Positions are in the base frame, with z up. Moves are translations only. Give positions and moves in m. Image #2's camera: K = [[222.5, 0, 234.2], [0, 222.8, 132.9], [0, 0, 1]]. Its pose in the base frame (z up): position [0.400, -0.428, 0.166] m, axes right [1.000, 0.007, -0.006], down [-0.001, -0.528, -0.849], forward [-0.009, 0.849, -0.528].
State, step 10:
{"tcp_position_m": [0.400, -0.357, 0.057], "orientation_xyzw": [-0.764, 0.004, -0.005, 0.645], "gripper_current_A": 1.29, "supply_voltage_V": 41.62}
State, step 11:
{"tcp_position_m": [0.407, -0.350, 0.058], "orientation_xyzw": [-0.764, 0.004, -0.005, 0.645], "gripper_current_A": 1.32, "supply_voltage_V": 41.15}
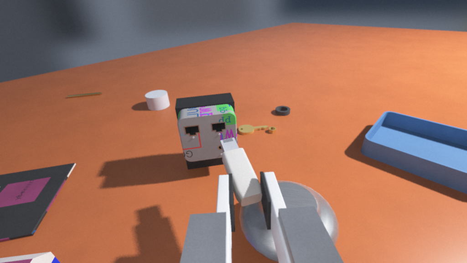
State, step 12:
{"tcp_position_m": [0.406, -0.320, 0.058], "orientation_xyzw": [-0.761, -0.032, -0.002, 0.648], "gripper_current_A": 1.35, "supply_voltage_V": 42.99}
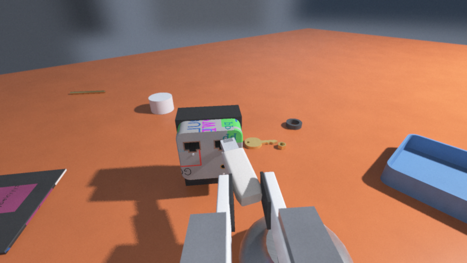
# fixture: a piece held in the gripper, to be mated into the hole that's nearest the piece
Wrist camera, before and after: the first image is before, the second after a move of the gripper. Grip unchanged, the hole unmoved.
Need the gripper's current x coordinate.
0.406
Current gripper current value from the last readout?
1.35 A
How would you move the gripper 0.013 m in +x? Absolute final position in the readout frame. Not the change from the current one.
[0.419, -0.320, 0.058]
